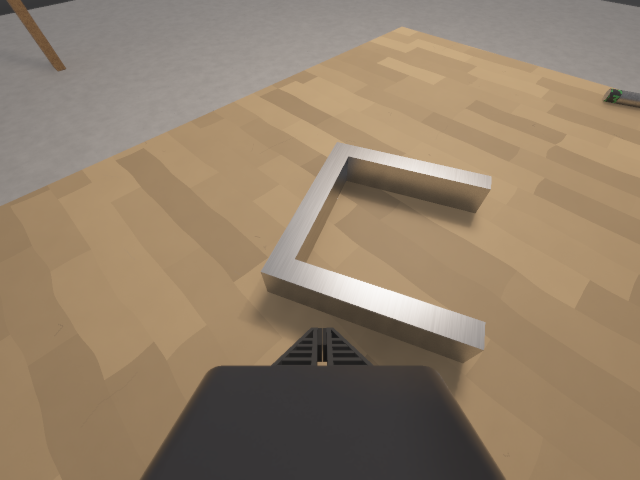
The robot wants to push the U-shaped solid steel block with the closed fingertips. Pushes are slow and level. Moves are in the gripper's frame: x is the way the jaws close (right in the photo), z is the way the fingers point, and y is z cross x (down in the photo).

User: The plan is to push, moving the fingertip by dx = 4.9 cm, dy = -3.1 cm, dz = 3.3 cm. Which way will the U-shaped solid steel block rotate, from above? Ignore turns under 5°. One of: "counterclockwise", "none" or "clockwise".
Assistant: counterclockwise
